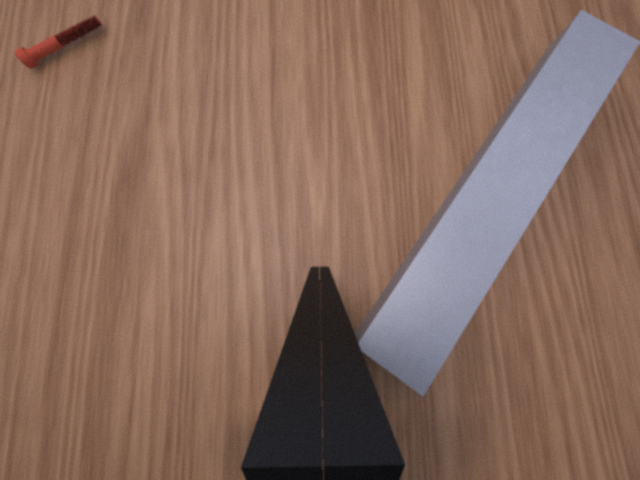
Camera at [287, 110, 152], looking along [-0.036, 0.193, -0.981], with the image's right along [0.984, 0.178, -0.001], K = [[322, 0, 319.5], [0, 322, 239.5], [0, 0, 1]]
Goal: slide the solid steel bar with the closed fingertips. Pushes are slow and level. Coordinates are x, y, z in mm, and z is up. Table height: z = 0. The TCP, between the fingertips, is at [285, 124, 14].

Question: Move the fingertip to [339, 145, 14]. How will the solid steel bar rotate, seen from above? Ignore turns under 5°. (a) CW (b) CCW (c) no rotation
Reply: b

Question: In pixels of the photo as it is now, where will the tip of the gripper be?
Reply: [449, 246]

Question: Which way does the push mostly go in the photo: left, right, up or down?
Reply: right

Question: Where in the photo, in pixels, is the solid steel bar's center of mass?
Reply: [496, 189]

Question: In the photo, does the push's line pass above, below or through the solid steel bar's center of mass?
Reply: Below it

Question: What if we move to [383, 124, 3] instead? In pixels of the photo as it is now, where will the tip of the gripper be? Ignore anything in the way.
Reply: [533, 312]

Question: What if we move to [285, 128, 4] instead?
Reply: [321, 265]

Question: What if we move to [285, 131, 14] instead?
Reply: [322, 254]

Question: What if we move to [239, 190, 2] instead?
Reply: [254, 130]
